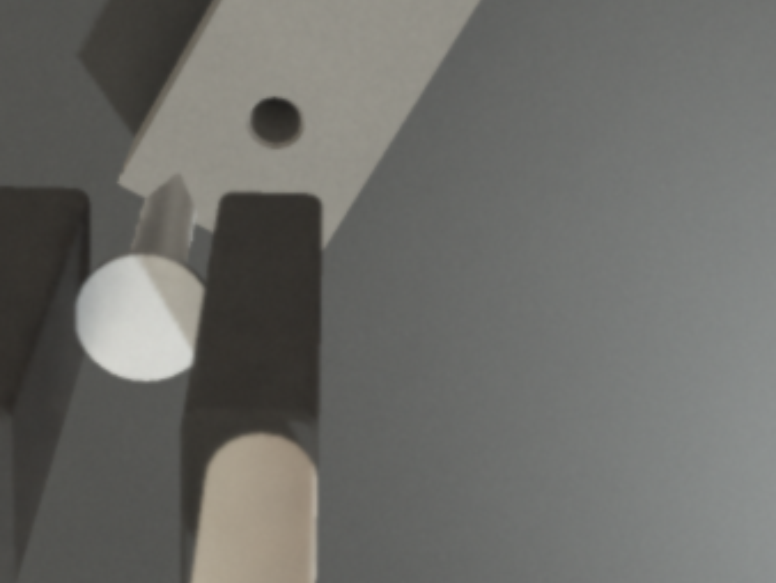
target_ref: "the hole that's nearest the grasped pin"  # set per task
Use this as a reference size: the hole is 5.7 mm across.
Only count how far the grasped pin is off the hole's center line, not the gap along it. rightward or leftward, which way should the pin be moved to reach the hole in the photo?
rightward
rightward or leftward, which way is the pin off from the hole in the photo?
leftward
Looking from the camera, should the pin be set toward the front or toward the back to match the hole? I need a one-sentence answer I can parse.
It should be set toward the front.
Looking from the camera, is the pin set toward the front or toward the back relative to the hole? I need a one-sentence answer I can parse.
It is set toward the back.
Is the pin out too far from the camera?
Yes
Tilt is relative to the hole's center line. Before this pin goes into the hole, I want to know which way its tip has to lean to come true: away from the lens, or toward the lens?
Toward the lens
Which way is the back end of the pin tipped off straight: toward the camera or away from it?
The back end is tipped toward the camera.
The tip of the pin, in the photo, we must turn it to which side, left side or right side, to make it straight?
right
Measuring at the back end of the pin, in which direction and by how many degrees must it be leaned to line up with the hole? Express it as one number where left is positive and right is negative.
+2°
